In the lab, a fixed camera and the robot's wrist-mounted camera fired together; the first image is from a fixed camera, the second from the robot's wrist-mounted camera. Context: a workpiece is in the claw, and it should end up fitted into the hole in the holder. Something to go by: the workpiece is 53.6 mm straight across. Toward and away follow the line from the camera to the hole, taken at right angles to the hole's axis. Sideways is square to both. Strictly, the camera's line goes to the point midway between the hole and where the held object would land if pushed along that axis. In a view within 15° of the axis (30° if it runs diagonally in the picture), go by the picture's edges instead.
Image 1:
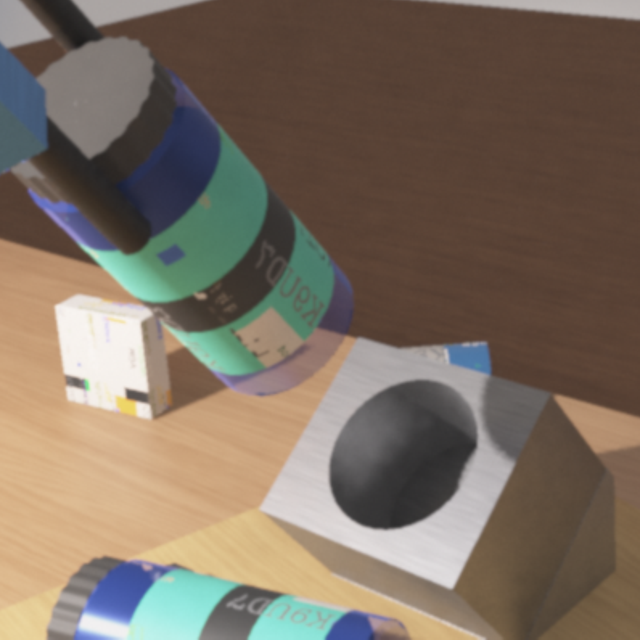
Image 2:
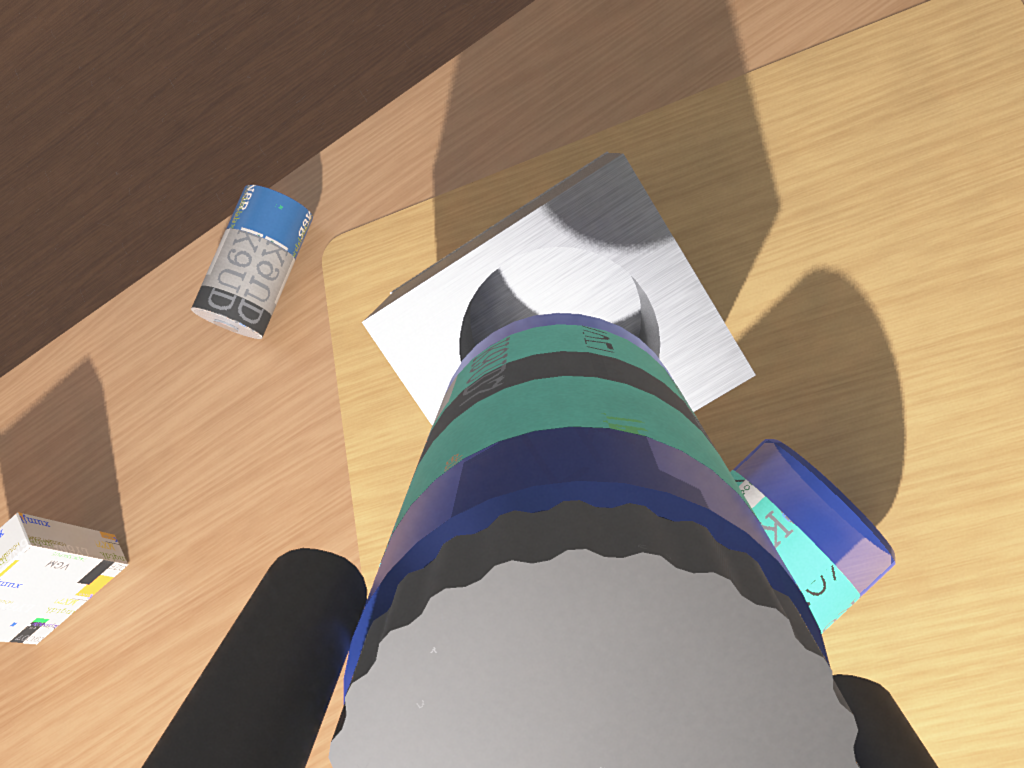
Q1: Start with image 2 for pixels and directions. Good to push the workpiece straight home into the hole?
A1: Yes. It's lined up and straight, so slide it straight in.
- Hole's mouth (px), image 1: (401, 452)
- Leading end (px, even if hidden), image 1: (285, 328)
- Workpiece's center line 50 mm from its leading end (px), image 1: (207, 245)
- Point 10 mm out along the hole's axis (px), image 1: (390, 440)
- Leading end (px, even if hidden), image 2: (560, 431)
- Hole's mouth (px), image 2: (559, 348)
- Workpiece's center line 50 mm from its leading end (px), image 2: (568, 518)
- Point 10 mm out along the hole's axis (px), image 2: (560, 354)
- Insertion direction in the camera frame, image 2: [0.03, -0.24, 0.97]
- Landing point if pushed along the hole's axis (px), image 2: (553, 349)
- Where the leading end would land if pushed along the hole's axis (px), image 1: (398, 449)
